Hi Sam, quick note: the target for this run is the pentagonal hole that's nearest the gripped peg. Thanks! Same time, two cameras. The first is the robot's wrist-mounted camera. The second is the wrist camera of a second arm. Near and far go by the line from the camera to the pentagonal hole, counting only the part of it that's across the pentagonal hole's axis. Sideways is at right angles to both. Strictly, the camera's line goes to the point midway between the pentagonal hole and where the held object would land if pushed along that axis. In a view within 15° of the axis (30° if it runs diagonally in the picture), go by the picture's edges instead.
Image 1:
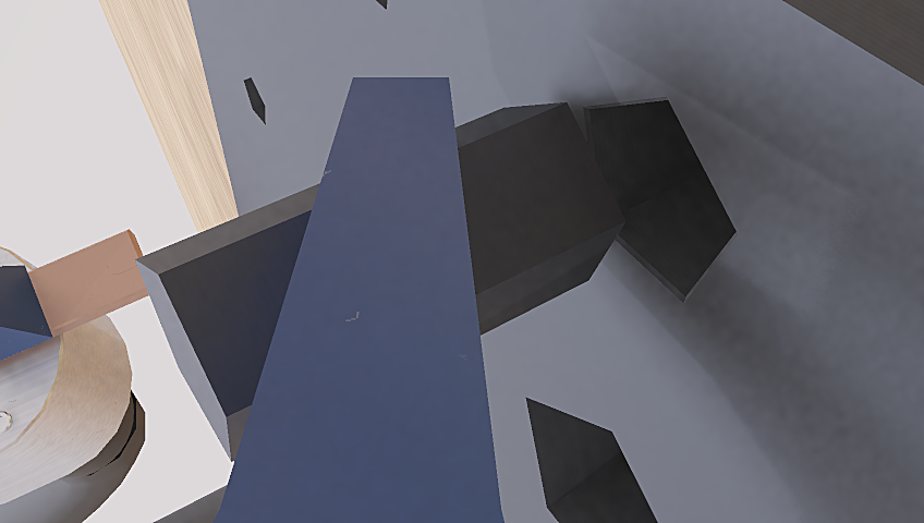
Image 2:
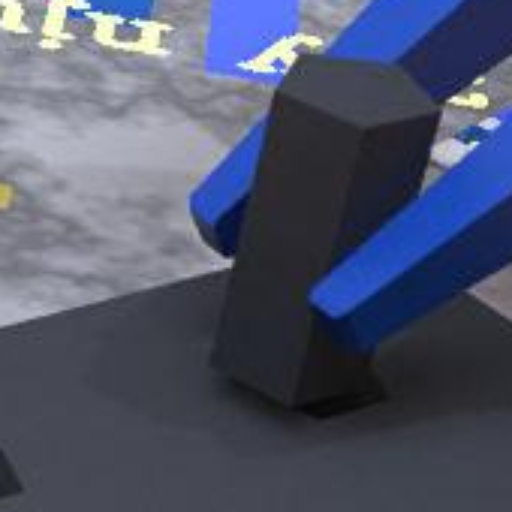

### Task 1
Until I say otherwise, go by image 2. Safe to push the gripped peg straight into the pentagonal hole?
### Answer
No. Move the gripped peg 2 mm right and 5 mm farther from the camera. Then guide it straight in.
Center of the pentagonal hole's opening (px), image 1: (650, 194)
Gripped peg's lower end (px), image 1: (559, 185)
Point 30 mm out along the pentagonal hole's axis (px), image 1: (245, 390)
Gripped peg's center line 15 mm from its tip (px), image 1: (375, 269)
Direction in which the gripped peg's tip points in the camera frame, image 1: [0.84, -0.40, 0.37]
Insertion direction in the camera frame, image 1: [0.84, -0.40, 0.37]
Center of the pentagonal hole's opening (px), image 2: (310, 372)
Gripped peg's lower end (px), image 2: (284, 362)
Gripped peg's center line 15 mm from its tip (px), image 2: (321, 221)
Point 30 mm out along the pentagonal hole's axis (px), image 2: (386, 88)
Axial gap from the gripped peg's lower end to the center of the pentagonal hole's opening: 4 mm
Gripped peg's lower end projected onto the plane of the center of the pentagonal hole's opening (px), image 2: (276, 394)
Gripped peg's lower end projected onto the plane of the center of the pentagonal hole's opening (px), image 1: (598, 167)

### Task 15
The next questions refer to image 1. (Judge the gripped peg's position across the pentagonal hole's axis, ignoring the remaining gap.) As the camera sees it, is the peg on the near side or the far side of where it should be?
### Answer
the far side
